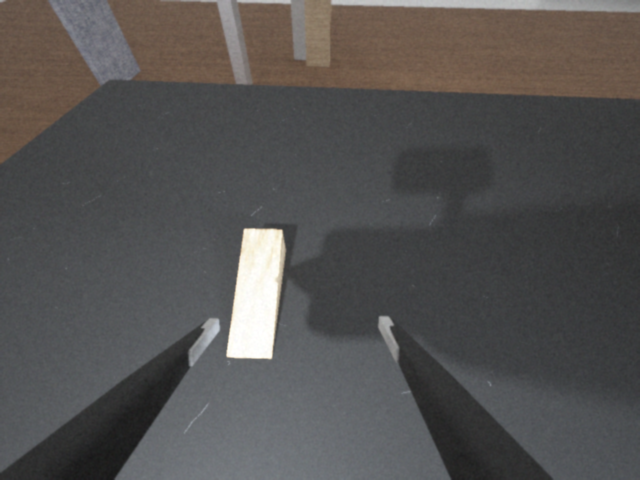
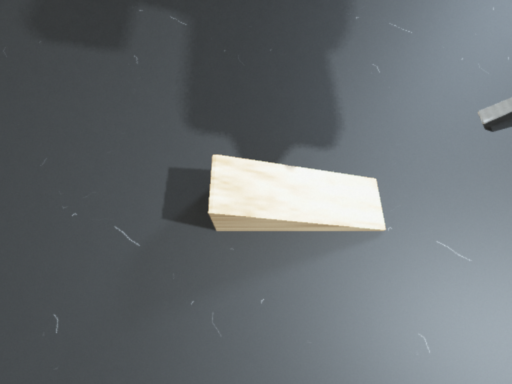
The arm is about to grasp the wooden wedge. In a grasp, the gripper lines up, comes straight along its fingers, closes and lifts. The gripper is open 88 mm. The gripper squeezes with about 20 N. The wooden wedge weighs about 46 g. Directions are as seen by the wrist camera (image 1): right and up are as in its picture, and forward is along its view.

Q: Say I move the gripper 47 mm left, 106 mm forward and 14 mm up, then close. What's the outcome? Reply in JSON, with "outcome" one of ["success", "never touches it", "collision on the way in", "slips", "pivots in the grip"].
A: {"outcome": "success"}
